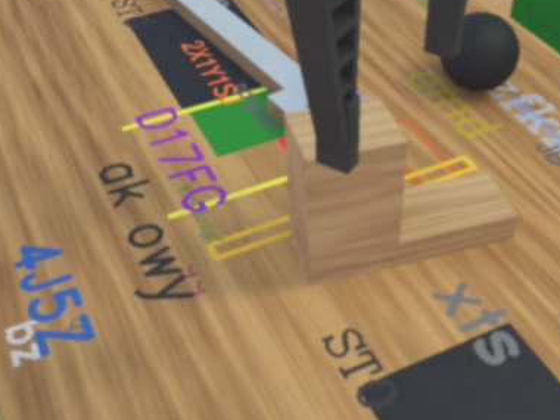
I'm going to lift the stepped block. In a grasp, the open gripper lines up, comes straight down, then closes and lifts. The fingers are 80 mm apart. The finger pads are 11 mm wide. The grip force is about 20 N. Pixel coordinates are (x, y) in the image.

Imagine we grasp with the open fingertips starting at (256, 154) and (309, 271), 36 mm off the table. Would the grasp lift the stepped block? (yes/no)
no
